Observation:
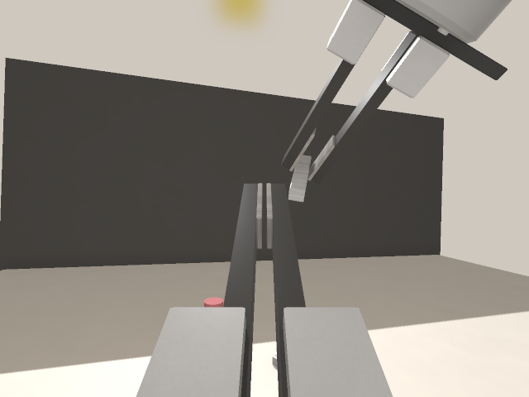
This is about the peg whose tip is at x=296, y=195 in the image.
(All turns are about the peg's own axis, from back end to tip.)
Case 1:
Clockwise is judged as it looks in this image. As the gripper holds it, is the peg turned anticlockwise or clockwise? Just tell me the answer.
anticlockwise
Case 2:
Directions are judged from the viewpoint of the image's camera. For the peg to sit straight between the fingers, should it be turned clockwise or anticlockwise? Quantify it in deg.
21.9° clockwise
